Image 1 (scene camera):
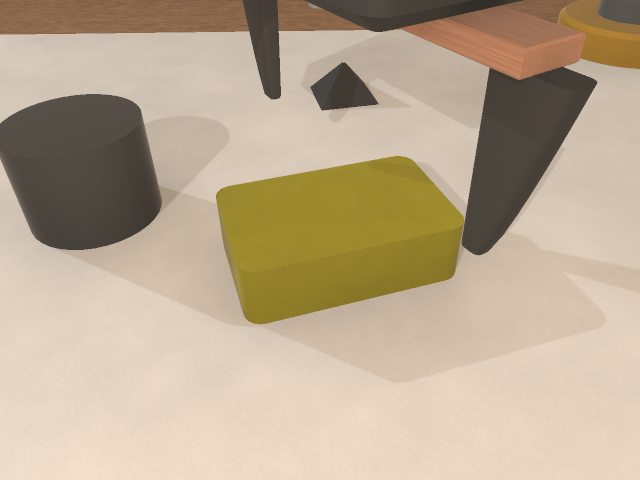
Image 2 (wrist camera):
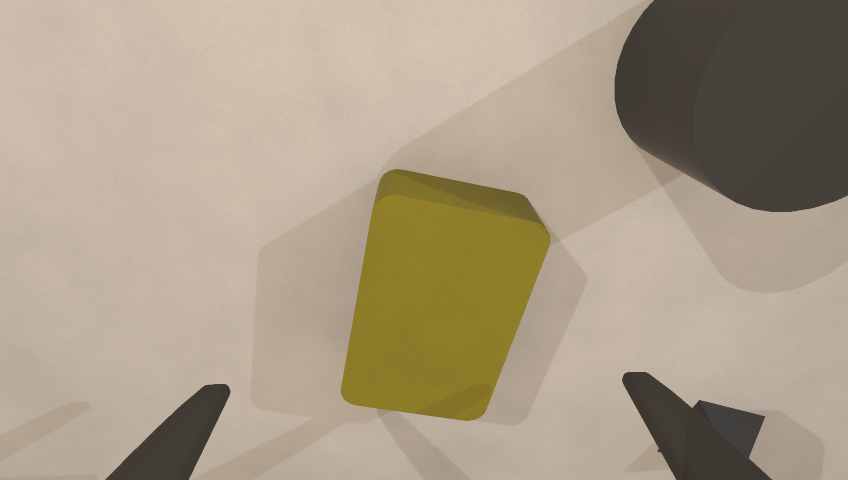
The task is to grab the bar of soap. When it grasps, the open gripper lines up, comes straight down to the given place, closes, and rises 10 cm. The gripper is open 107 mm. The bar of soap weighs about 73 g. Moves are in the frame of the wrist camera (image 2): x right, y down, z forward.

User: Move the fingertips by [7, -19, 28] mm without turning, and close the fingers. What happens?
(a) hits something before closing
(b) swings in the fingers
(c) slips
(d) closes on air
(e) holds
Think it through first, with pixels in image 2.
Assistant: Open fingertips: [286, 304] and [604, 295]
Their height above the table: 10 mm
Way in: clear.
The fingers overlap it by 13 mm from their tips.
Width at the pads: 52 mm
Once gripped, the pads press on it about 15° from head-on.
Weight: about 73 g
Center of mass: [434, 302], 0 mm horizontally from the middle of where it's gripped
The pads can hold that.
Answer: e

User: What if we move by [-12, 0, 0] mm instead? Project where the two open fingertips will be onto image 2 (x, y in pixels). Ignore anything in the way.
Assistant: [184, 389] and [577, 377]

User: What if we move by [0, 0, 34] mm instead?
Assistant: [273, 356] and [578, 347]

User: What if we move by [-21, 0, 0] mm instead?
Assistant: [150, 389] and [543, 377]
